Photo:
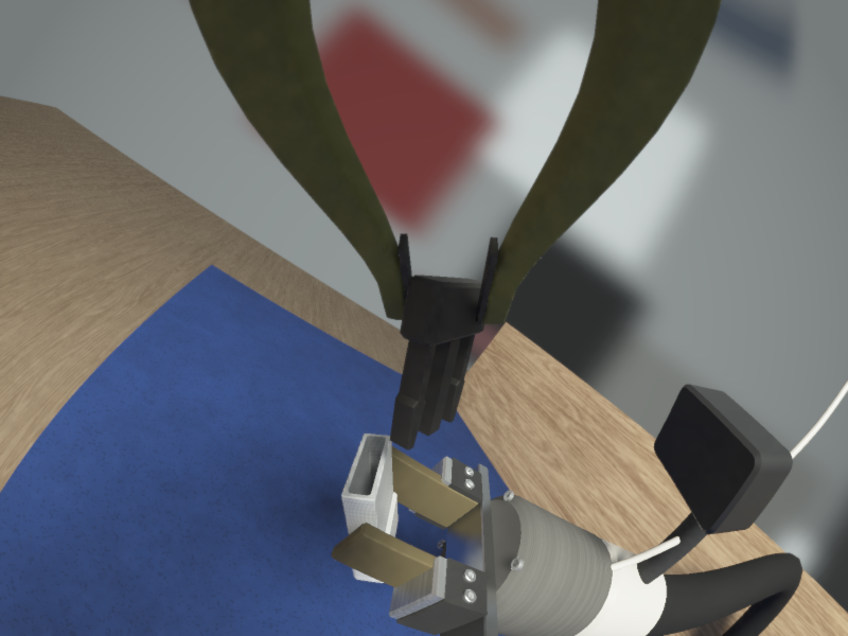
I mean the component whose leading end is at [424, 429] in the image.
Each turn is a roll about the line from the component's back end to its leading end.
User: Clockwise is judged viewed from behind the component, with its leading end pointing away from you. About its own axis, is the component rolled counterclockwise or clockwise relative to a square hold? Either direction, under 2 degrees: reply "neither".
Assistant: Clockwise
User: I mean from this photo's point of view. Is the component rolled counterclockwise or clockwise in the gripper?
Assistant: Clockwise
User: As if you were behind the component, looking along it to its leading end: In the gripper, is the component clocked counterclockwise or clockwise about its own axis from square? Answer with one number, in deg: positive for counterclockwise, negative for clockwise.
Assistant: -29
